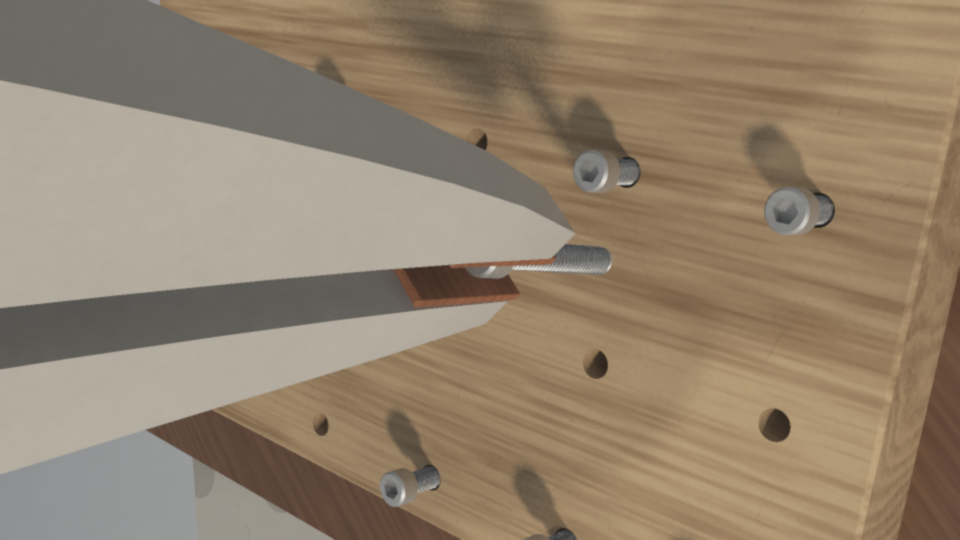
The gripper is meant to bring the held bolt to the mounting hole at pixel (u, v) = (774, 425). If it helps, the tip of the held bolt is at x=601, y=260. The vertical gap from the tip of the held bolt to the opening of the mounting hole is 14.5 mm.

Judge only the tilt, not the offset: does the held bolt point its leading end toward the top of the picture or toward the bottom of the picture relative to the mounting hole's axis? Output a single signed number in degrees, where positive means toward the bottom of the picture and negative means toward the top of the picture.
5
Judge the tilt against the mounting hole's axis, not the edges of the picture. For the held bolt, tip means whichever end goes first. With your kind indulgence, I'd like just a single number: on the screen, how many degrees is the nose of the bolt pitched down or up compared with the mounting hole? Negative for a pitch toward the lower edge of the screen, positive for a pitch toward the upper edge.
-5°
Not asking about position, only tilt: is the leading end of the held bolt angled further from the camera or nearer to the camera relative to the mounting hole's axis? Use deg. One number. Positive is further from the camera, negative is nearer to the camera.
-1
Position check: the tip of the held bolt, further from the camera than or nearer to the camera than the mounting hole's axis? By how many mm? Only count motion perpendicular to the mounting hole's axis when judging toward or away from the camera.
Further, 12.5 mm
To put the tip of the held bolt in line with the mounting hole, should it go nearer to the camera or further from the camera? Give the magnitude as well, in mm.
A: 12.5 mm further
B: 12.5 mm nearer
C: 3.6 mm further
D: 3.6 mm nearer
B
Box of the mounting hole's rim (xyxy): [758, 408, 790, 442]
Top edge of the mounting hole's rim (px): x=770, y=408
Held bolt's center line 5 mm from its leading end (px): x=580, y=259
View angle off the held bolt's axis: 36°
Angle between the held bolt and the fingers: 4°
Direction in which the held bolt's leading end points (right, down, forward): [0.67, 0.03, 0.74]
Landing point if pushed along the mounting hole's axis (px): x=654, y=256
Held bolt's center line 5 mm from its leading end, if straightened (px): x=581, y=262
